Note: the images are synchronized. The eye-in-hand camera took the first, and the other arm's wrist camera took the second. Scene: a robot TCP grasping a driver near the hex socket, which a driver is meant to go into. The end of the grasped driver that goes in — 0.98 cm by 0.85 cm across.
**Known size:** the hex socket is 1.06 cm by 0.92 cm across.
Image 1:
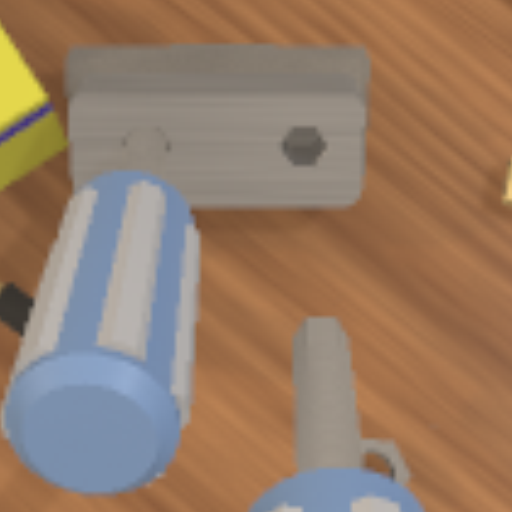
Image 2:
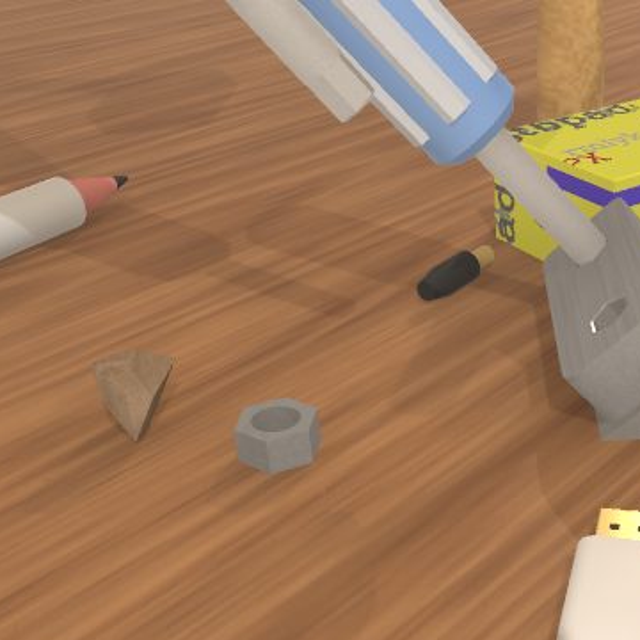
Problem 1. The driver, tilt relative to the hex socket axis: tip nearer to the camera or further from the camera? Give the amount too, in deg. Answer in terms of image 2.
nearer, 1°
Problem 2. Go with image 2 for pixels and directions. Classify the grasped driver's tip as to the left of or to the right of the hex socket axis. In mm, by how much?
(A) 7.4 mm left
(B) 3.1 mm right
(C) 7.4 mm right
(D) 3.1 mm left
A
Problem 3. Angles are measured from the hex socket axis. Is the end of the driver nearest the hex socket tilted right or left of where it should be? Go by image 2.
left
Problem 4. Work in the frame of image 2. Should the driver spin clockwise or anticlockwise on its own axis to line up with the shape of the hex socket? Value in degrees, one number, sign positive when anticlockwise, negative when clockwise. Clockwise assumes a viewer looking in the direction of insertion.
-1
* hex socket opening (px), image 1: [303, 147]
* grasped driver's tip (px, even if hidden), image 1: [320, 335]
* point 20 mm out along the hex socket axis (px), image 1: [308, 182]
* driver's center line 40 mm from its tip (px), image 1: [330, 474]
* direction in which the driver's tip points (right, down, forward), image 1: [-0.01, -0.42, 0.91]
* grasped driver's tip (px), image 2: [359, 107]
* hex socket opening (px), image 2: [608, 313]
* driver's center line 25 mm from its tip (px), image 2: [265, 5]
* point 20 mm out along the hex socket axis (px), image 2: [550, 252]
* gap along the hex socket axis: 69.2 mm
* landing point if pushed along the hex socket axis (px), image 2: [582, 333]
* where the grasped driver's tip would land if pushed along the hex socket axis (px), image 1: [300, 178]
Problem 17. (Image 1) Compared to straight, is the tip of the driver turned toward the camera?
No
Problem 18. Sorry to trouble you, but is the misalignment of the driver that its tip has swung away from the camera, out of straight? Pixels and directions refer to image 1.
Yes
